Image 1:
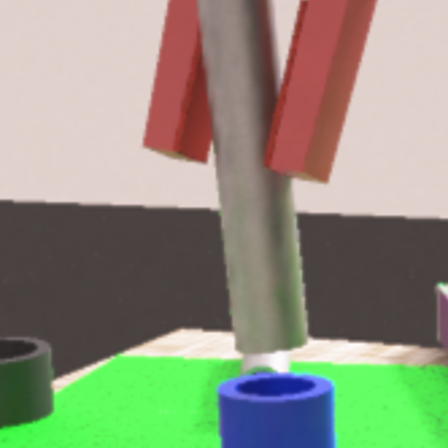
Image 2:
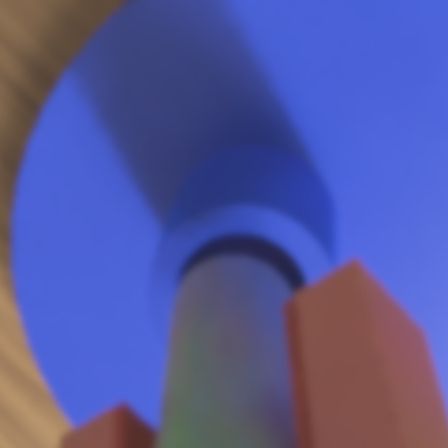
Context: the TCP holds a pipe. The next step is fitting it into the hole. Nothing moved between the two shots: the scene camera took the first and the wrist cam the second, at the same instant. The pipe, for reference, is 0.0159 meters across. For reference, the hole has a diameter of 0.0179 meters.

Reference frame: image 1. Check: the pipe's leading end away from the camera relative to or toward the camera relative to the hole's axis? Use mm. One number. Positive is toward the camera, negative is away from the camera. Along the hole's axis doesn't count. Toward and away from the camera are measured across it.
1
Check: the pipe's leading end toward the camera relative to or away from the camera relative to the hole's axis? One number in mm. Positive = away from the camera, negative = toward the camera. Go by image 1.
-1
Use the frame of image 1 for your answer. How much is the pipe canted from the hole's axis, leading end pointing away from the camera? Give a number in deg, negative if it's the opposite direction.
-2
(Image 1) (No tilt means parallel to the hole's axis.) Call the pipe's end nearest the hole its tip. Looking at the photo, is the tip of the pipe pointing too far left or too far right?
It's pointing too far right.
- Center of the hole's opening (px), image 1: (275, 386)
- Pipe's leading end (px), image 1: (272, 346)
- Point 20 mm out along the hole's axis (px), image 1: (272, 295)
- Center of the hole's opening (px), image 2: (241, 297)
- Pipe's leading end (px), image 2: (233, 315)
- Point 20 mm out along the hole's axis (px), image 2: (231, 350)
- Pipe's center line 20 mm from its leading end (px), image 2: (233, 365)
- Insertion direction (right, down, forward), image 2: [0.11, -0.18, 0.98]
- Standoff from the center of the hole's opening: 9 mm
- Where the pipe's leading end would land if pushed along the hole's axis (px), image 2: (237, 292)
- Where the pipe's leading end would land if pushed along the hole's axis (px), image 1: (273, 387)
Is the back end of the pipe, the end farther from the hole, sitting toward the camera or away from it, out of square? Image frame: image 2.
Toward the camera
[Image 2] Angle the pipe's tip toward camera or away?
toward
